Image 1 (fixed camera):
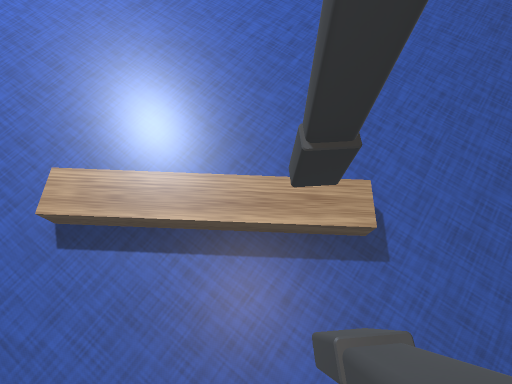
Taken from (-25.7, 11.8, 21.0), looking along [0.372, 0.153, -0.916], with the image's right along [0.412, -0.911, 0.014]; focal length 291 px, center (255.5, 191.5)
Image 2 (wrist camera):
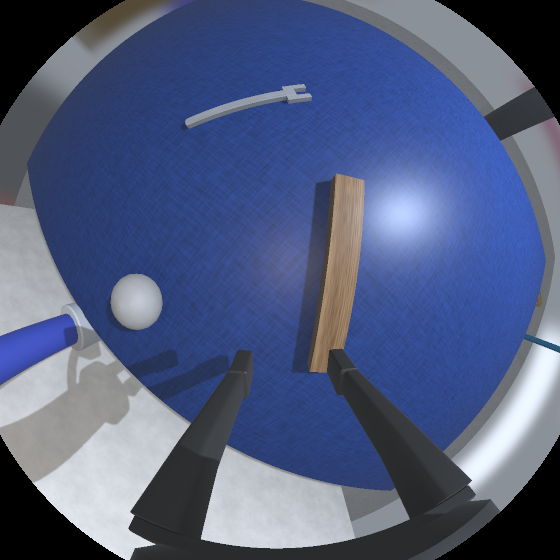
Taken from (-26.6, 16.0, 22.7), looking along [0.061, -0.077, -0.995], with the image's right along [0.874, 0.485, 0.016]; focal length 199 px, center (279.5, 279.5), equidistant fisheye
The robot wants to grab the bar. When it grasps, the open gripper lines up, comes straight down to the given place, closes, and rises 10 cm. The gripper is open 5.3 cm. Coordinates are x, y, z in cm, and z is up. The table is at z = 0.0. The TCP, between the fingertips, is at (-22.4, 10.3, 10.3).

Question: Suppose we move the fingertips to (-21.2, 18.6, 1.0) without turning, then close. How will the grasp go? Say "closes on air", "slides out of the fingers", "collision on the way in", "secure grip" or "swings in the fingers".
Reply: collision on the way in
